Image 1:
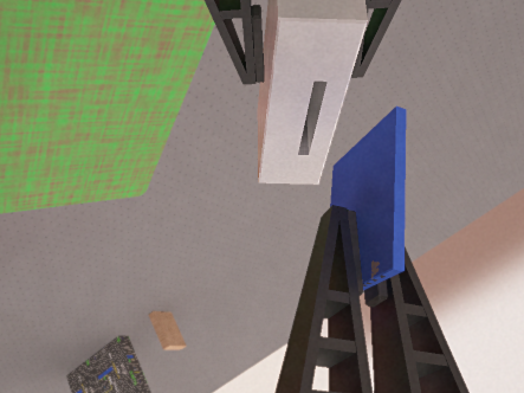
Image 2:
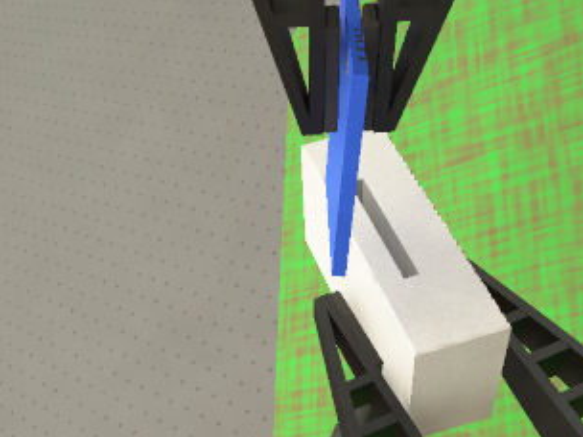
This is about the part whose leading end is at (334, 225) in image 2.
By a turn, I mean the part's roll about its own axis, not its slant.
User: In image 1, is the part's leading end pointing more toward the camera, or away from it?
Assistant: away
